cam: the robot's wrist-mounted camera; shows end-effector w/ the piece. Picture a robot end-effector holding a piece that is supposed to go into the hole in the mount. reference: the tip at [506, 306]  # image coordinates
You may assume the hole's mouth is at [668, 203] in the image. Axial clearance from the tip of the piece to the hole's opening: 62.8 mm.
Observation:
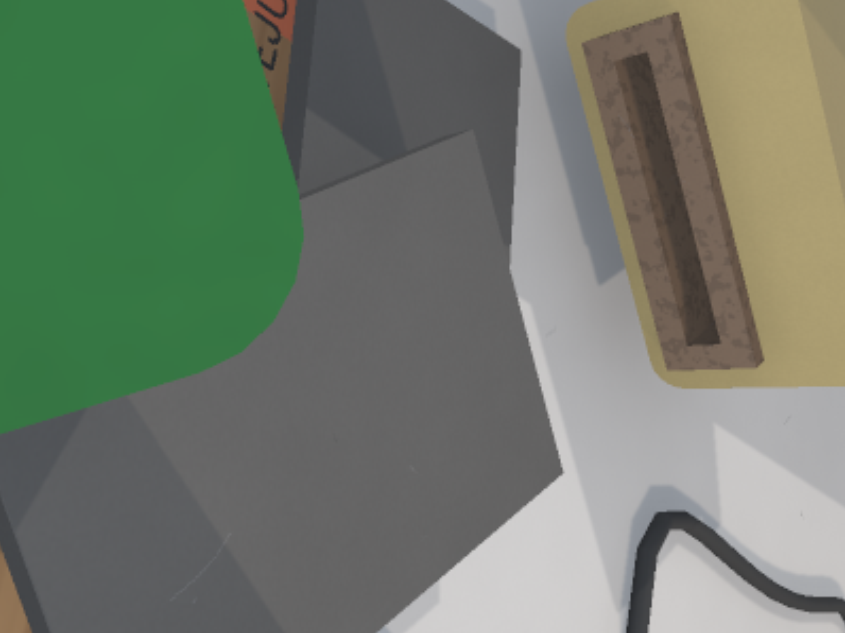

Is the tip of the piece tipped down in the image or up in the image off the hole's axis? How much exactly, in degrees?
1° up
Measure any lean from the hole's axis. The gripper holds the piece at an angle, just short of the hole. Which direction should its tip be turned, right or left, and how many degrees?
Left, 2 degrees
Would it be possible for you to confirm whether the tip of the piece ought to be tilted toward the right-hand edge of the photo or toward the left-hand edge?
It ought to be tilted toward the left-hand edge.
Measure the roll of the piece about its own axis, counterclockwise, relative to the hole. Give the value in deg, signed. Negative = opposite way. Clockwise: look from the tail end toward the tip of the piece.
-1
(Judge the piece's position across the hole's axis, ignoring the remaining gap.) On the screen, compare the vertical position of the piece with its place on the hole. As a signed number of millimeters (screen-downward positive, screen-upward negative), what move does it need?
-1 mm
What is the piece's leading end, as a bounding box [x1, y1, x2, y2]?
[446, 128, 564, 472]
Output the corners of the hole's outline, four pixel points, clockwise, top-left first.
[614, 61], [647, 51], [721, 344], [687, 345]
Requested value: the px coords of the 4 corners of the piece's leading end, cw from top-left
[446, 135], [473, 128], [564, 472], [535, 469]
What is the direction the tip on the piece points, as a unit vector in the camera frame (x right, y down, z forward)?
[0.75, -0.33, 0.57]
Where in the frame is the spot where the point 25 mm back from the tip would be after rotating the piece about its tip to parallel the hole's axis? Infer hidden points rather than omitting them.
[423, 359]
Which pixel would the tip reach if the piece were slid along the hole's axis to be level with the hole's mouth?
[659, 207]
